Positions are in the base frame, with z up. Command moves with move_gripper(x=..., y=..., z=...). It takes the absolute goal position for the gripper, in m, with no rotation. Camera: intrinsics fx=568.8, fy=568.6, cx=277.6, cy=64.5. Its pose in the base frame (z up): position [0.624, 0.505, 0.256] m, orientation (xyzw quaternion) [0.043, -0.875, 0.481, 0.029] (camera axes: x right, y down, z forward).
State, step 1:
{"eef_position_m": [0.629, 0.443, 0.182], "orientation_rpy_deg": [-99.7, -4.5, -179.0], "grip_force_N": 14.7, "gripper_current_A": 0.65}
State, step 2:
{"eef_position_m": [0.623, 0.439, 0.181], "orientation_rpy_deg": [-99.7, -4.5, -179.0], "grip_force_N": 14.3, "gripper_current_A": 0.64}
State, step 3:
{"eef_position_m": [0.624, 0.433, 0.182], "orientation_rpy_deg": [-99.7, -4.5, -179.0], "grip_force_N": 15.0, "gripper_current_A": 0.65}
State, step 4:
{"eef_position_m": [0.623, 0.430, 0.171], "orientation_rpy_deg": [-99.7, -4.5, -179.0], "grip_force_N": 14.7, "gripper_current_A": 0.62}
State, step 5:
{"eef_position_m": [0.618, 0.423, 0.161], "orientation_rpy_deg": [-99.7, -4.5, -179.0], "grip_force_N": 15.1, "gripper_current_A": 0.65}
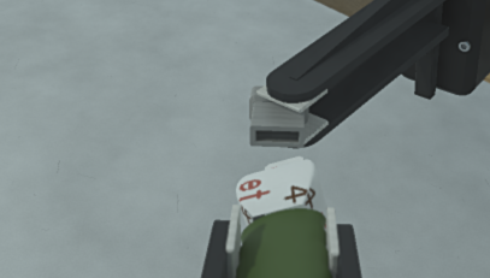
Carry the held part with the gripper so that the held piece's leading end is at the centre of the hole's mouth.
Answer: move_gripper(x=0.621, y=0.414, z=0.163)
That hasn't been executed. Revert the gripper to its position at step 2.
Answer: move_gripper(x=0.623, y=0.439, z=0.181)
